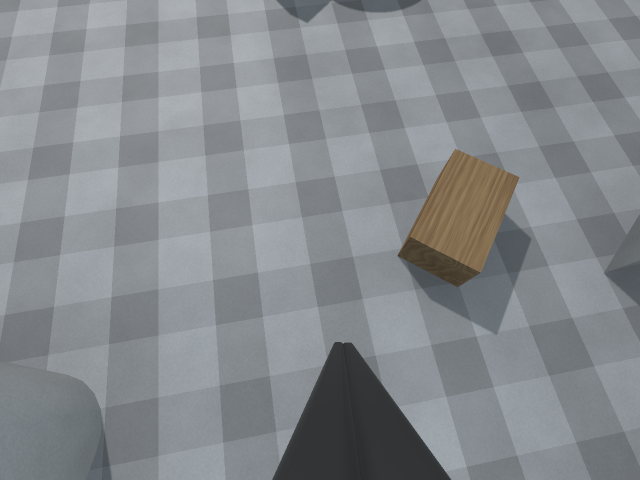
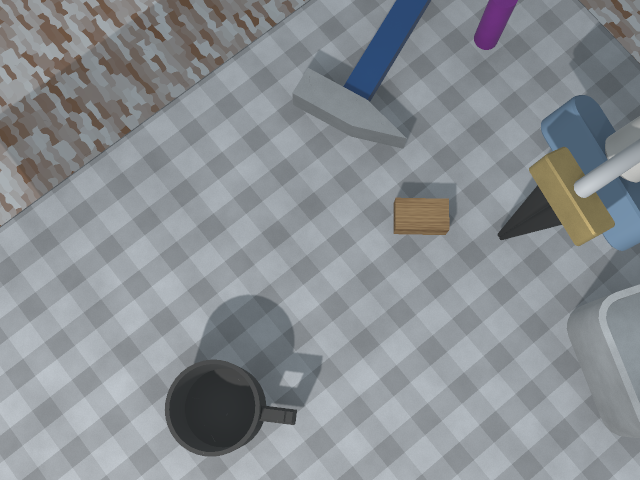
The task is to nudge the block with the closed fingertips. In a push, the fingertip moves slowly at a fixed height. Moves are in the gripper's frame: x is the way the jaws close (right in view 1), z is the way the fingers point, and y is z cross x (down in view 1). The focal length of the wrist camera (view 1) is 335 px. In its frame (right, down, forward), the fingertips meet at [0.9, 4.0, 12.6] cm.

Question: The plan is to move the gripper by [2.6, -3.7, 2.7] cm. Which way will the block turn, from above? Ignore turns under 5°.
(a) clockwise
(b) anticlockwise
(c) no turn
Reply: a

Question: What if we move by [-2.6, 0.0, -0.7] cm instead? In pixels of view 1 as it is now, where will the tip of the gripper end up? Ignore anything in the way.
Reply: [269, 355]

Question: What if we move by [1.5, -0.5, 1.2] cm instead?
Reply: [377, 319]
